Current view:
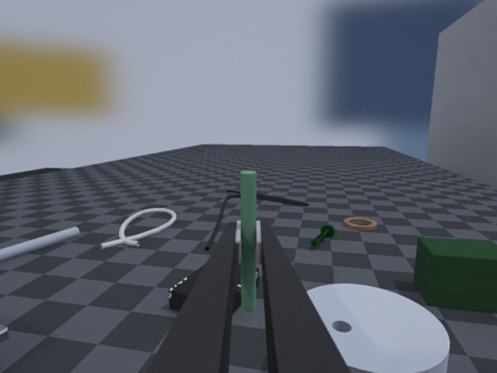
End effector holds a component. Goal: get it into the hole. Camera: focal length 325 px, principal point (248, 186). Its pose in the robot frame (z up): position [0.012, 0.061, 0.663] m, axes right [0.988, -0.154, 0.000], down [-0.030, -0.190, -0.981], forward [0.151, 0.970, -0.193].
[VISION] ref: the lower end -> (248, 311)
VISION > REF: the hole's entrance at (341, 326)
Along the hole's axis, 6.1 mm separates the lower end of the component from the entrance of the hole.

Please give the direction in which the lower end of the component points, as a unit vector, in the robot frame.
[0.01, 0.06, -1.00]
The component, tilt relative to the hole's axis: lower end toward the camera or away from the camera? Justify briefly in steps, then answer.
If it were straight, the component would be seen about 58° from end-on
It's seen about 54° from end-on
Its back end leans 58 - 54 = 4° toward the camera, so its lower end points away from the camera
Answer: Away
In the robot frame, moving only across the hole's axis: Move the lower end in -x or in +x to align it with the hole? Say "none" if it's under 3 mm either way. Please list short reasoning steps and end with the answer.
Move right ≈ 40.1 mm, along [0.95, -0.31, 0.00]
Move away from the camera ≈ 4.4 mm, along [0.31, 0.95, 0.00]
x: 40.1 × 0.95 + 4.4 × 0.31 = 39.5 mm
Answer: +x
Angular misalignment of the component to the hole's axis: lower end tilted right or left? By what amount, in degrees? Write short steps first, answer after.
Lower end at (248, 311)
50 mm back along its center line: (248, 201)
If it were straight, that would be at (248, 199)
The difference has a component of 1.1 px right
At about 2.46 px/mm, that's 1.1 / 2.46 = 0.4 mm
Its back end leans asin(0.4 / 50) = 0° that way
Answer: 0 degrees
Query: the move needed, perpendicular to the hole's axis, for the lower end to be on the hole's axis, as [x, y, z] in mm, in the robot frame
[39.5, -8.1, 0.0]
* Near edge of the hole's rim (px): (342, 332)
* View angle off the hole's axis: 57 degrees
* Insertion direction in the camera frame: [0.00, 0.98, 0.19]
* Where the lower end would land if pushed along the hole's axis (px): (248, 323)
